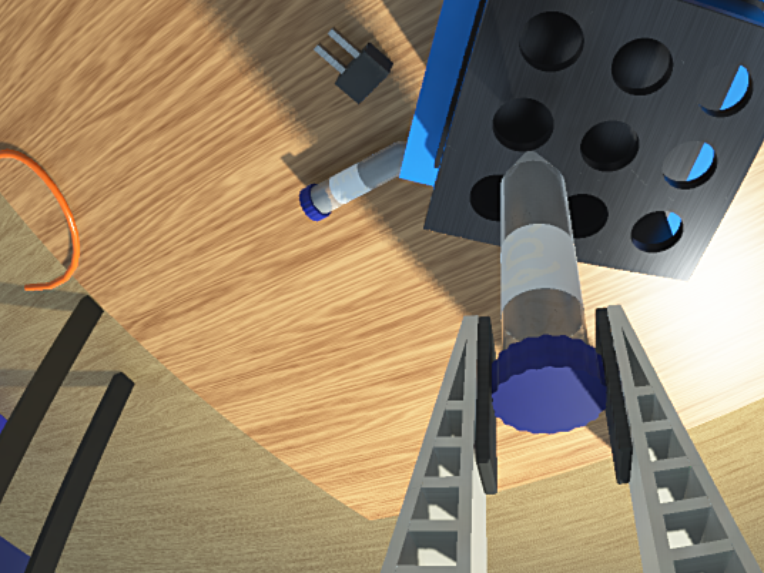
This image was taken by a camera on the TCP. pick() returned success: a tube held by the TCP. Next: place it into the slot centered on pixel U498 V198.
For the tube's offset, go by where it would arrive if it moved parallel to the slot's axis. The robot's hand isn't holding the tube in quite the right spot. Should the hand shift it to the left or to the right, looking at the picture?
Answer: It should shift it to the left.
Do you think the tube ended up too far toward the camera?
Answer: Yes
